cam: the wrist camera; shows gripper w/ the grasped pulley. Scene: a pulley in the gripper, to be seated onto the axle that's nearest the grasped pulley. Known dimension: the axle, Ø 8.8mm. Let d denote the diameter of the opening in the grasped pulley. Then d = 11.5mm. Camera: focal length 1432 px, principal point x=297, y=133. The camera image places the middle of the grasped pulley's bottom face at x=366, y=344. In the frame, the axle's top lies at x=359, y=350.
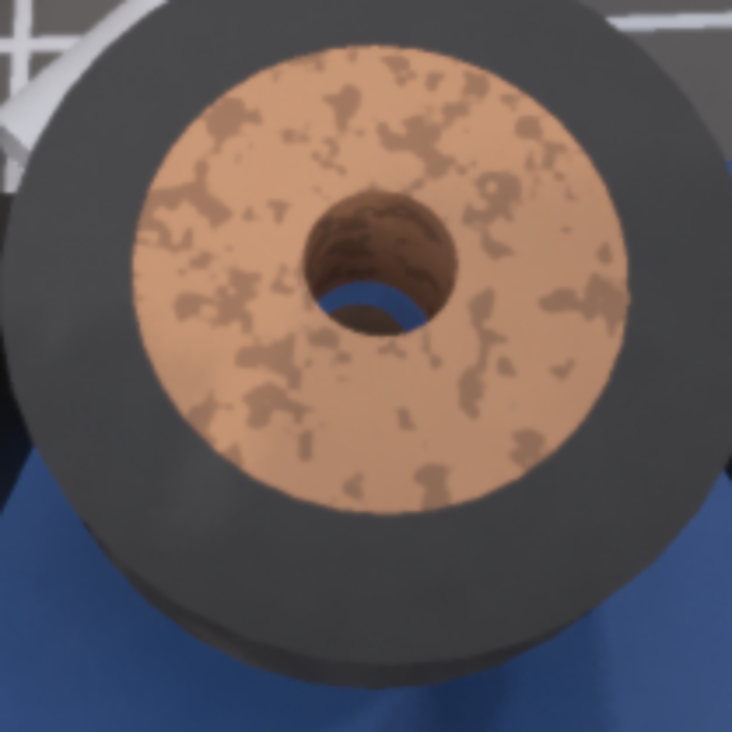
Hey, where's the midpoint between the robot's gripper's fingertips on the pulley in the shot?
x=362, y=264
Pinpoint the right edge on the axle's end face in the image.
x=409, y=357
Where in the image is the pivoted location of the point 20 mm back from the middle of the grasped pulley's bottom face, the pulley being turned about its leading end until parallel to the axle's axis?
x=381, y=242
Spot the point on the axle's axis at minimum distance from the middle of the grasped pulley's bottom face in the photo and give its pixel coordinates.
x=361, y=339
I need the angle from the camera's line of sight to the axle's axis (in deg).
22°
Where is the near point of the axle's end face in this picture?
x=353, y=397
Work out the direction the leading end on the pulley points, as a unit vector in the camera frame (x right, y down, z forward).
[-0.01, 0.44, 0.90]
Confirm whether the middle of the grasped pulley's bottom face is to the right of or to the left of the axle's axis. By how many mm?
Right, 0.5 mm
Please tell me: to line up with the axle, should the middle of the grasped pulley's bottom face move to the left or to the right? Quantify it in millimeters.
Left, 0.5 mm
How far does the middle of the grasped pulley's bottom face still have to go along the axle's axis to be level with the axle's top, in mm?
2.3 mm
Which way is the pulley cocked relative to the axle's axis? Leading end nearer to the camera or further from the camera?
Further
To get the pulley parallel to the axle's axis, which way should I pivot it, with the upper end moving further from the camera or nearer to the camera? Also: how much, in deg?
Further, 5°
